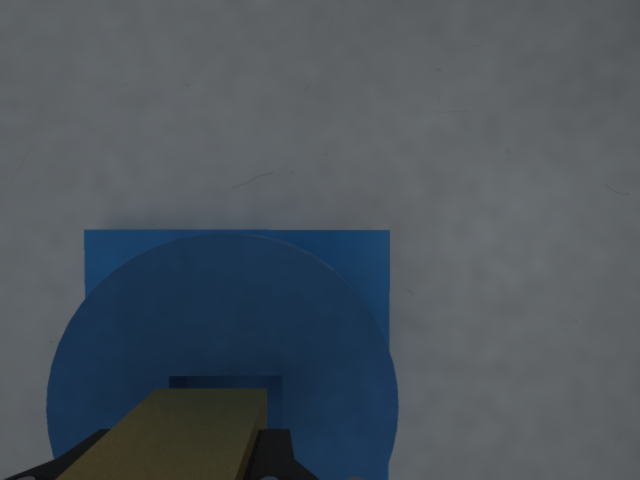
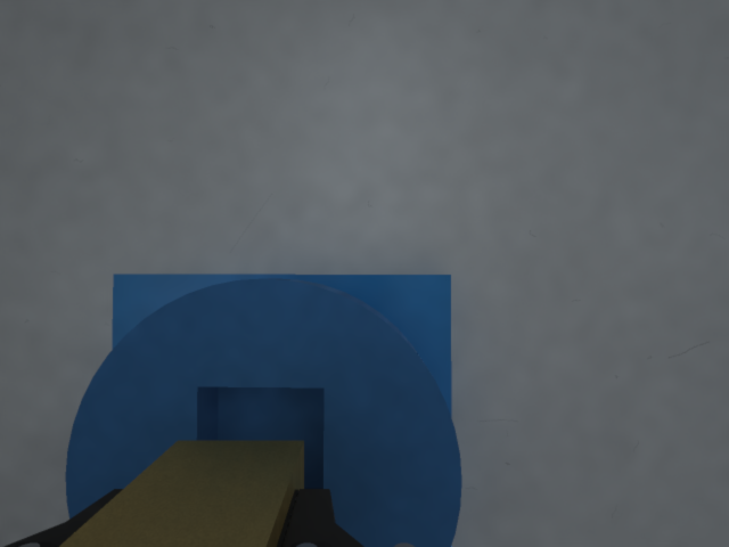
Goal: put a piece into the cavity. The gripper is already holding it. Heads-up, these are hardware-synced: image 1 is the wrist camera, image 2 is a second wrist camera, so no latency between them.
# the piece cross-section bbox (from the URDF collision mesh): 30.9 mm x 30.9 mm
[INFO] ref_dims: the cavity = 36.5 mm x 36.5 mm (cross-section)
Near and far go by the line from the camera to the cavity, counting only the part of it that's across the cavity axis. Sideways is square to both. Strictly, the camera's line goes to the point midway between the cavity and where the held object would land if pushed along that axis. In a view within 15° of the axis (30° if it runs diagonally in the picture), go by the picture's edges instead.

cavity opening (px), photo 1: (226, 431)
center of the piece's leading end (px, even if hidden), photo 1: (212, 441)
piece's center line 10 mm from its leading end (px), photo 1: (197, 471)
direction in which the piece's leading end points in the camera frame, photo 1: [0.00, 0.00, 1.00]
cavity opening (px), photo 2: (259, 451)
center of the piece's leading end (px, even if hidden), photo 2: (242, 501)
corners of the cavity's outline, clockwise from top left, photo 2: (197, 386), (323, 388), (323, 517), (195, 515)
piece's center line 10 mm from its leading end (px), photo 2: (224, 534)
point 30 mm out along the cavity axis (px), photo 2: (205, 536)
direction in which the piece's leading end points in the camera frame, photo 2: [0.00, 0.00, 1.00]
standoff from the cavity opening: 12.0 mm
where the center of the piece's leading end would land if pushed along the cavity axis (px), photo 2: (259, 471)
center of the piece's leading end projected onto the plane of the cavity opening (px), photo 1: (226, 414)
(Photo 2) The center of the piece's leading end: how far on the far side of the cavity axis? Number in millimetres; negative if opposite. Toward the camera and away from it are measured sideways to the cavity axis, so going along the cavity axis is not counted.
4.8
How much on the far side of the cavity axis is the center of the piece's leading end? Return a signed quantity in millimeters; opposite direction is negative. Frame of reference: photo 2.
4.8
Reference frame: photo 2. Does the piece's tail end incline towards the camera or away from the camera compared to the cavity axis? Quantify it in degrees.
0°
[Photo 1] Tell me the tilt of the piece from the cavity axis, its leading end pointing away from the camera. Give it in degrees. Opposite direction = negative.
1
